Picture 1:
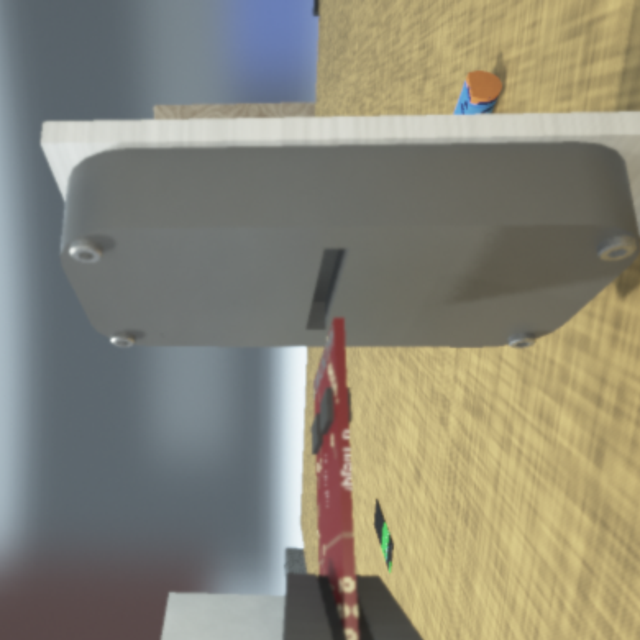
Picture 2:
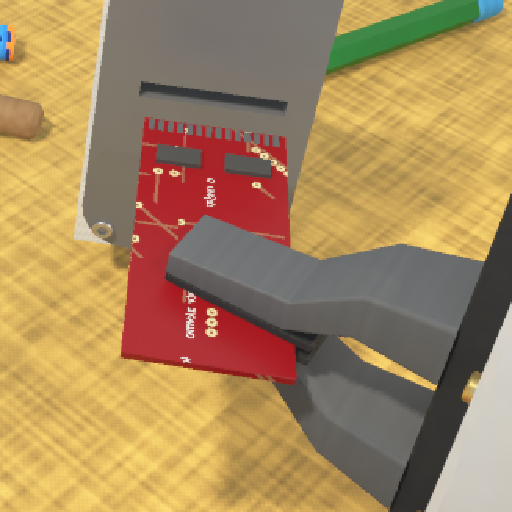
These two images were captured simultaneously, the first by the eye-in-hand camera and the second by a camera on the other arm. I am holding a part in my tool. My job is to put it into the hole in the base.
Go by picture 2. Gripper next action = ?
It's lined up and straight, so guide it straight in.

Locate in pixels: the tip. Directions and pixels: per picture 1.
x=327, y=352

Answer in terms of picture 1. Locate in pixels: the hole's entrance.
x=324, y=294

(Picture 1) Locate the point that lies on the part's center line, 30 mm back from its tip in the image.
x=333, y=530

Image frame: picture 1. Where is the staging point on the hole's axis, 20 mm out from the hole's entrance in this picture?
x=328, y=402

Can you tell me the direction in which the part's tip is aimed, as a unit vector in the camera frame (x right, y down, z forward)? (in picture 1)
[0.03, -0.95, 0.31]

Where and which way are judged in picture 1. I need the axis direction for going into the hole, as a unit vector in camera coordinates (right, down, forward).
[0.03, -0.95, 0.31]

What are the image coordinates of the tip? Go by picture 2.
x=214, y=129

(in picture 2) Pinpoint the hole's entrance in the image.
x=212, y=98

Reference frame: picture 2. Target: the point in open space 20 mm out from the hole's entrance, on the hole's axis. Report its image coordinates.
x=210, y=154

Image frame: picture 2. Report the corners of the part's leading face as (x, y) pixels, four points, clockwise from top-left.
x=145, y=116, x=285, y=136, x=284, y=142, x=144, y=122

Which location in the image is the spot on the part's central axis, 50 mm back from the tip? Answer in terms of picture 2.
x=209, y=294

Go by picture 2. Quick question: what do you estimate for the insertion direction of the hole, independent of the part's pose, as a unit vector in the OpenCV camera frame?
[0.16, -0.57, 0.81]

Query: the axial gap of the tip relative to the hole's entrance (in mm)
11.3 mm

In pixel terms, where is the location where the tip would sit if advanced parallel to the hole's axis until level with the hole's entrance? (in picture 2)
x=215, y=99

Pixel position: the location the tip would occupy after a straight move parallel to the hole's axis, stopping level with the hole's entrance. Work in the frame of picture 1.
x=325, y=292
